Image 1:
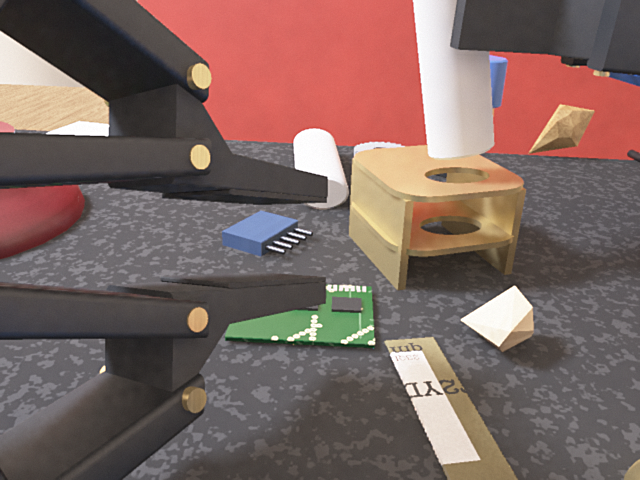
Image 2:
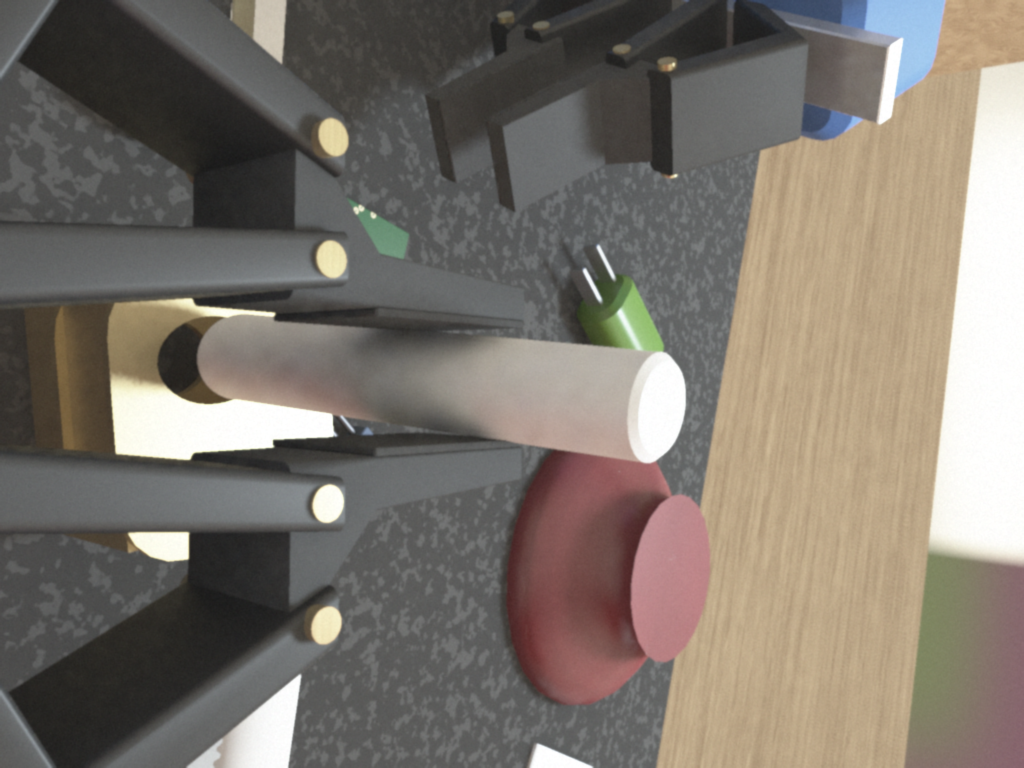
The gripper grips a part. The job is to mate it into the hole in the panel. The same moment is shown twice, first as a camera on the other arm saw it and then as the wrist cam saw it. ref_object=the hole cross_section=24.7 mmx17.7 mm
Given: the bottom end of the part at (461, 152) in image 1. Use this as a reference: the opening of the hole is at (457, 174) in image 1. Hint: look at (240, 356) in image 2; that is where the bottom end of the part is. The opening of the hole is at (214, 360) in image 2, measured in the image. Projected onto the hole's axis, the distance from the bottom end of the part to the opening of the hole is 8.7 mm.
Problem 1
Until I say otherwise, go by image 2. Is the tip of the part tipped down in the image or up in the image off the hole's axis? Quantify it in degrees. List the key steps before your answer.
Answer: Tip at (240, 356)
50 mm back along its center line: (463, 383)
If it were straight, that would be at (431, 360)
The difference has a component of 22.7 px down in the image
At about 6.16 px/mm, that's 22.7 / 6.16 = 3.7 mm
Its back end leans asin(3.7 / 50) = 4° that way, so its tip points up in the image
Answer: 4 degrees up
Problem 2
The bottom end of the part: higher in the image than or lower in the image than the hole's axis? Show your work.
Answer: Tip at (240, 356), hole at (214, 360)
Gap along the axis ≈ 8.7 mm
Pushed straight in, it lands at (213, 355)
Its miss has a component of 4.3 px up in the image
Scale that way ≈ 5.06 px/mm
Offset = 4.3 / 5.06 = 0.8 mm
Answer: Higher
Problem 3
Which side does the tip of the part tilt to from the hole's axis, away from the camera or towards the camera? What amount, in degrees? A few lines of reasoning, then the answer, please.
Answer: Tip at (240, 356)
50 mm back along its center line: (463, 383)
If it were straight, that would be at (431, 360)
The difference has a component of 36.5 px away from the camera
At about 4.13 px/mm, that's 36.5 / 4.13 = 8.8 mm
Its back end leans asin(8.8 / 50) = 10° that way, so its tip points towards the camera
Answer: 10 degrees towards
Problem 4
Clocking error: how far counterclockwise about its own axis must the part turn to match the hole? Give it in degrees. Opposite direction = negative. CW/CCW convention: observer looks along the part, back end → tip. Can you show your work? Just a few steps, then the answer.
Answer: Across its tip, its midline runs from (237, 392) to (243, 319)
Matched to the hole, that would run from (240, 392) to (240, 319)
So it's rolled about 6° clockwise
Answer: 6
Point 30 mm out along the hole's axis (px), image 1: (467, 90)
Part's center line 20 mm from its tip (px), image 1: (457, 95)
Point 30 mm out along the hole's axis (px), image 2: (313, 362)
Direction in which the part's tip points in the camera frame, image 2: [-0.88, -0.11, 0.46]
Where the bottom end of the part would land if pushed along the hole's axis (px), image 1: (458, 175)
